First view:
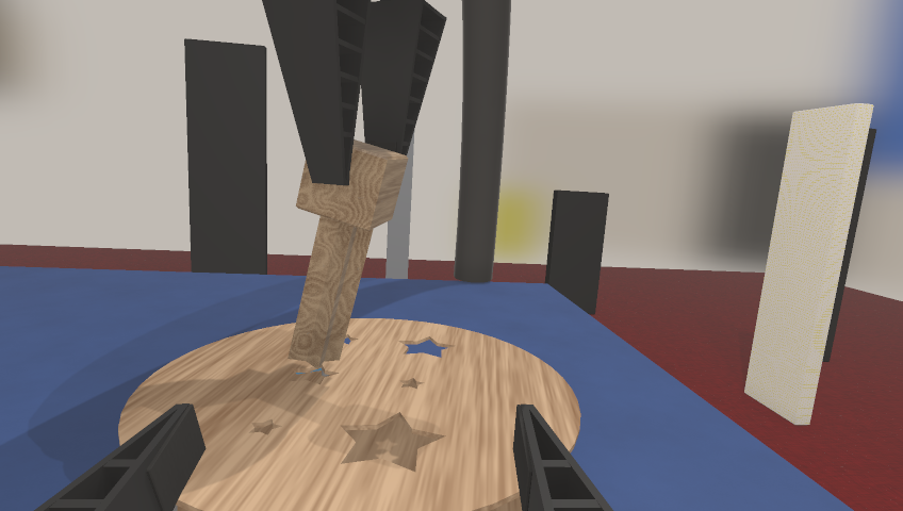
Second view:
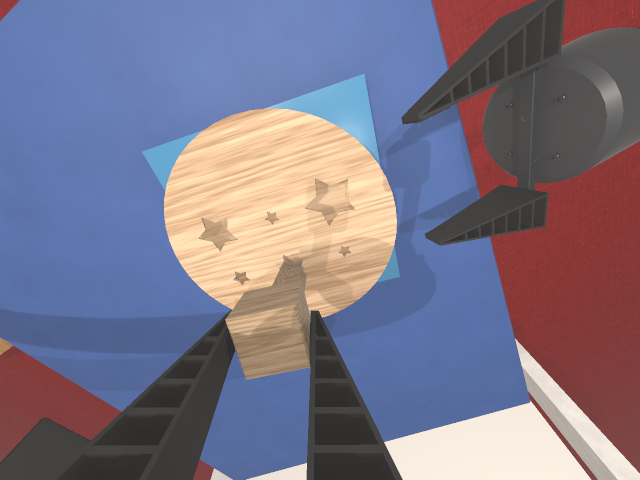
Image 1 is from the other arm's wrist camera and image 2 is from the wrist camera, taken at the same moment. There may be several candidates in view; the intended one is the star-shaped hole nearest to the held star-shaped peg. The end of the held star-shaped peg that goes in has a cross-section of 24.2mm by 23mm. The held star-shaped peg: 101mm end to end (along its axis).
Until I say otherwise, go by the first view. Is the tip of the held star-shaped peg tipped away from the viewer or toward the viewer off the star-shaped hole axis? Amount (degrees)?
8.3° away

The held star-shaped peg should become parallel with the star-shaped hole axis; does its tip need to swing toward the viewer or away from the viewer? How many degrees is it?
8.3° toward

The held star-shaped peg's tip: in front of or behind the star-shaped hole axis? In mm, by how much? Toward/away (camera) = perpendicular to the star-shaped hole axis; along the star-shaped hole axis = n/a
3.6 mm in front

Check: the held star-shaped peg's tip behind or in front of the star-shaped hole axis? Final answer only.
in front

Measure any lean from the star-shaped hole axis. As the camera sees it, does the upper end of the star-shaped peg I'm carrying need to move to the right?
No

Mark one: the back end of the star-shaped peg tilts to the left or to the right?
right
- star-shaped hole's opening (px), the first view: (312, 374)
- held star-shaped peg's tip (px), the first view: (312, 355)
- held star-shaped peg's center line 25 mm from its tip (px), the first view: (324, 307)
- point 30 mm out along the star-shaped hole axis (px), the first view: (313, 314)
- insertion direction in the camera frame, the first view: [-0.06, 0.98, 0.17]
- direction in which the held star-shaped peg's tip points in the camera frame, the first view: [-0.28, 0.93, 0.25]
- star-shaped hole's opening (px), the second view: (291, 264)
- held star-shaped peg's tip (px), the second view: (293, 269)
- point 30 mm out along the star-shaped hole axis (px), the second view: (287, 284)
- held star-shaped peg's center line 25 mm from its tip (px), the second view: (289, 280)
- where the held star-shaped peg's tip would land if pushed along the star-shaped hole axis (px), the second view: (294, 262)
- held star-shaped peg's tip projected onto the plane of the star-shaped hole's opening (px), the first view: (312, 377)

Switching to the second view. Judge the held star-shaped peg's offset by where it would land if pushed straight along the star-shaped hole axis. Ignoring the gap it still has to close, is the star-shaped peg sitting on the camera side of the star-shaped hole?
Yes

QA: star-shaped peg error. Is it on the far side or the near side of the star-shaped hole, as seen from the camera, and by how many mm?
Near side, 2.7 mm
